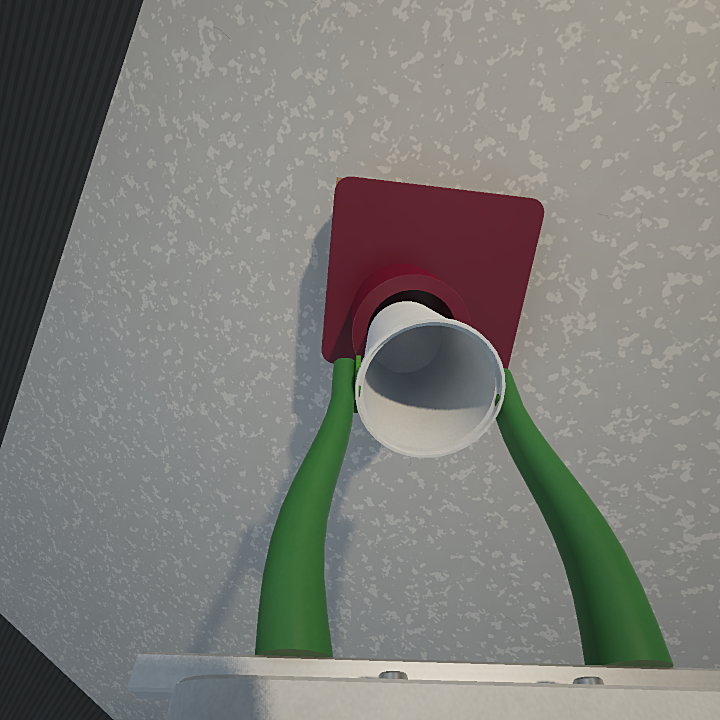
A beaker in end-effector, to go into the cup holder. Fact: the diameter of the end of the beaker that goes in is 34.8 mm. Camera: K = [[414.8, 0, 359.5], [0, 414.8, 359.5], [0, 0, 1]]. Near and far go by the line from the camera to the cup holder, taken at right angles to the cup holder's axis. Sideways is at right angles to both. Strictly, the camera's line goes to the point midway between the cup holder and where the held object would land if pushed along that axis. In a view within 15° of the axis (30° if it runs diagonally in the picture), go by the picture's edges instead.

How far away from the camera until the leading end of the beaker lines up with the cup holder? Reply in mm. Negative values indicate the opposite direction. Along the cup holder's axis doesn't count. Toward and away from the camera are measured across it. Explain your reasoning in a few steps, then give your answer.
Tip at (405, 338), cup holder at (411, 334)
Gap along the axis ≈ 1.0 mm
Pushed straight in, it lands at (404, 338)
Its miss has a component of 0.1 px farther from the camera
Scale that way ≈ 2.06 px/mm
Offset = 0.1 / 2.06 = 0.0 mm
So: 0.0

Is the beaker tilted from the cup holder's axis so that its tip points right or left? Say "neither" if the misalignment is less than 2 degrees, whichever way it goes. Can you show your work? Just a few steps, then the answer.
Tip at (405, 338)
50 mm back along its center line: (423, 378)
If it were straight, that would be at (422, 377)
The difference has a component of 0.7 px right
At about 2.9 px/mm, that's 0.7 / 2.9 = 0.2 mm
Its tail end leans asin(0.2 / 50) = 0° that way
So: neither

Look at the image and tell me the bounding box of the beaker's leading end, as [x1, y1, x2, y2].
[367, 301, 442, 373]

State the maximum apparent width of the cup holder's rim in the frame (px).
91 px

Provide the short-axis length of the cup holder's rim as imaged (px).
85 px

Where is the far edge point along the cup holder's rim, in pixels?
(429, 372)

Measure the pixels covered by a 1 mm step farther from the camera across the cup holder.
2.1

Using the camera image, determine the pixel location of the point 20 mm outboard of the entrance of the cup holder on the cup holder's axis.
(418, 347)

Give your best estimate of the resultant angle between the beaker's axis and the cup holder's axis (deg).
0 degrees
